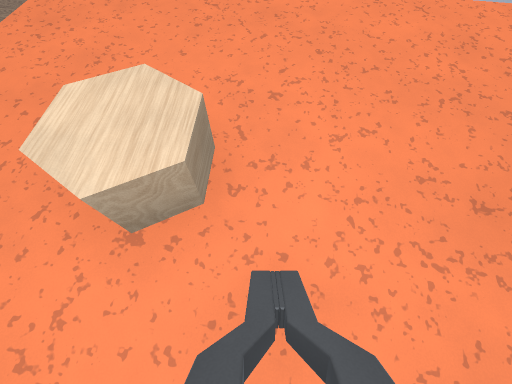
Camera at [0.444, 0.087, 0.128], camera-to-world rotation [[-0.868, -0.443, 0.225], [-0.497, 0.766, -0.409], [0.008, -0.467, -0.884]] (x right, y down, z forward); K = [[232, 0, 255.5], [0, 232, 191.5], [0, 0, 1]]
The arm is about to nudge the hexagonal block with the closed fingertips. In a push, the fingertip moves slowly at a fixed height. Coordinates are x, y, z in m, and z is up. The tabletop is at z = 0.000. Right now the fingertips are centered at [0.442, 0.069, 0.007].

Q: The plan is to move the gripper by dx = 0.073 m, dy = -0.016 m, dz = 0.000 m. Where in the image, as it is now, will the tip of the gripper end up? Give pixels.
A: [178, 188]

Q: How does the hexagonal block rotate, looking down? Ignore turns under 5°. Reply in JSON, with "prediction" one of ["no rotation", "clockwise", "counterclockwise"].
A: {"prediction": "no rotation"}

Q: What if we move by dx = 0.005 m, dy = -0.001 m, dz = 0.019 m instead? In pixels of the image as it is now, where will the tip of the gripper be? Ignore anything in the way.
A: [267, 264]

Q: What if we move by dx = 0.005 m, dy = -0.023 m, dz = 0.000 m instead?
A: [287, 234]
